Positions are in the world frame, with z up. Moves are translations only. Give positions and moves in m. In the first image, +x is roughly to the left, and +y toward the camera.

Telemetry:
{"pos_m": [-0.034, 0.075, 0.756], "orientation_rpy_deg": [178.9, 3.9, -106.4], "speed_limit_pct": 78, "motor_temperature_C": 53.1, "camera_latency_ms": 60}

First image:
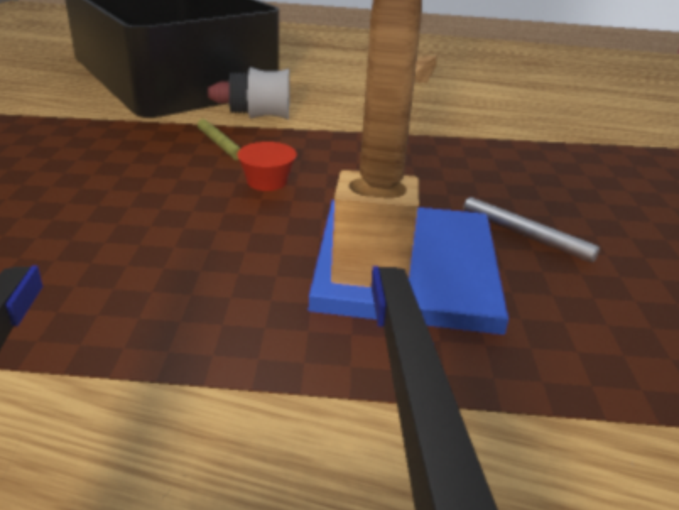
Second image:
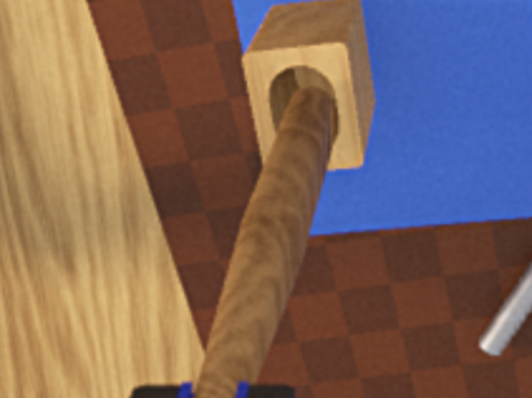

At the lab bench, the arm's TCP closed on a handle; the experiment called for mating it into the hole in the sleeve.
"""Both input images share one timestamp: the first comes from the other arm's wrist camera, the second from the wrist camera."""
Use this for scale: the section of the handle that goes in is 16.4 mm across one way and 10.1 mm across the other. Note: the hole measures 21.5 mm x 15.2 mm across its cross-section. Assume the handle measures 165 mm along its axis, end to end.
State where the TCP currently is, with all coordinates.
[-0.034, 0.075, 0.756]
